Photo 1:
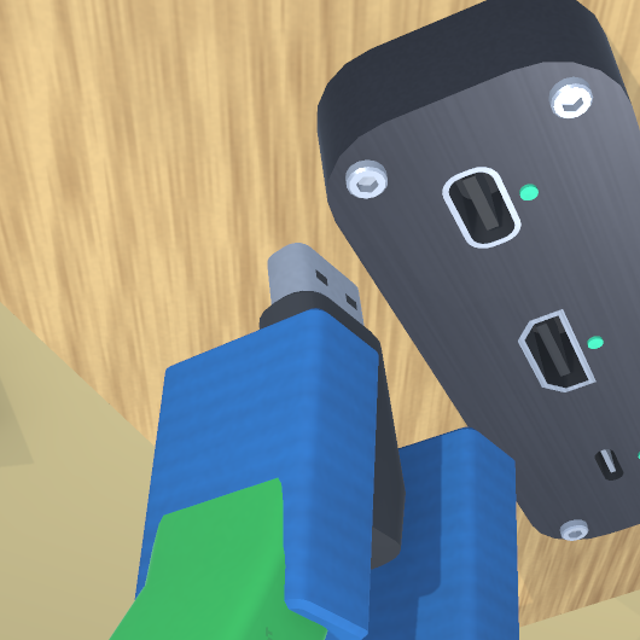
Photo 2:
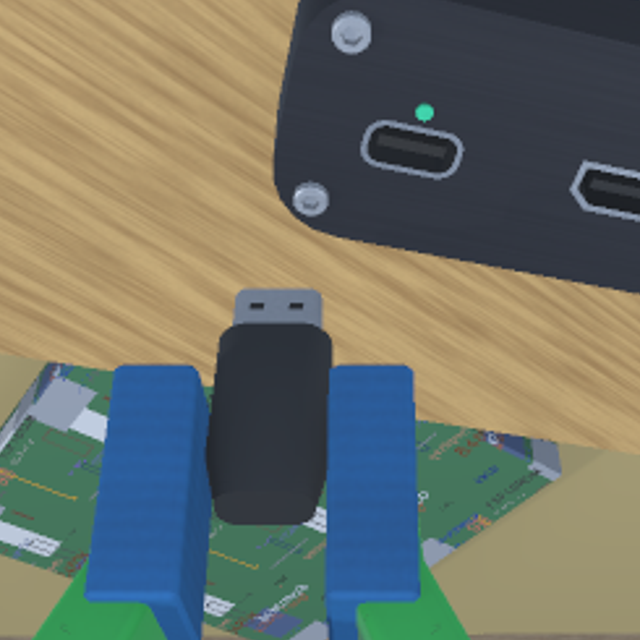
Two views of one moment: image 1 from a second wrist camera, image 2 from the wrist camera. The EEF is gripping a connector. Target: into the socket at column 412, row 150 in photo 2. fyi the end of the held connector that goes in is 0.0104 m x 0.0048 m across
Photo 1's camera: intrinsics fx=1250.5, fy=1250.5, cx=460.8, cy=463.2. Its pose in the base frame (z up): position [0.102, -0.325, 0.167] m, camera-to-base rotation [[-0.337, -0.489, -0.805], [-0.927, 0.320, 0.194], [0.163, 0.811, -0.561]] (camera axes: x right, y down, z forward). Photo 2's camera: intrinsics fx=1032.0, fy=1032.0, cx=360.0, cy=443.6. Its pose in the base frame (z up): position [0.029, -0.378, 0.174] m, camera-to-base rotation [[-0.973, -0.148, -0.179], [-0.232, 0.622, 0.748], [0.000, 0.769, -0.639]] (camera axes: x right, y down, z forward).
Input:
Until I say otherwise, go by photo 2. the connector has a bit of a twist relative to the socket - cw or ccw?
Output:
ccw
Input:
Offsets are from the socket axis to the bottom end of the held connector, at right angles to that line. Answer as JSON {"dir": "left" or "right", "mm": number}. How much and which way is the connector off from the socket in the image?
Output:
{"dir": "left", "mm": 15.5}
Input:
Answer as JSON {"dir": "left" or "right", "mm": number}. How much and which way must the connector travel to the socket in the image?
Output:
{"dir": "right", "mm": 15.5}
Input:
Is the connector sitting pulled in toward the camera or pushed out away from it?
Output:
Pushed out away from the camera, 12.7 mm.
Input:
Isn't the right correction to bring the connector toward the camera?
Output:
Yes
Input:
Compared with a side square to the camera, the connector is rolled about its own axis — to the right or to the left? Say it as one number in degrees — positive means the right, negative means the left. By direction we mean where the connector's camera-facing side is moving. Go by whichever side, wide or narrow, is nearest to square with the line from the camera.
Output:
-7
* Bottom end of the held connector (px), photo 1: [313, 276]
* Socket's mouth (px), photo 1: [482, 208]
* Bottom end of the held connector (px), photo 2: [279, 302]
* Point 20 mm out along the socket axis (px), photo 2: [418, 260]
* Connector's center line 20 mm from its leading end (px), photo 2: [270, 428]
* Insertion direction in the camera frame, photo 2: [0.00, -0.77, 0.64]
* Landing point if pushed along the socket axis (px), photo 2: [284, 232]
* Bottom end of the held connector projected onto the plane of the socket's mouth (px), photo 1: [301, 184]
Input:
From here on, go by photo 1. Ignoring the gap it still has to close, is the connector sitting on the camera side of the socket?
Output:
Yes
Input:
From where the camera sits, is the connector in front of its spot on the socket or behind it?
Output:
in front
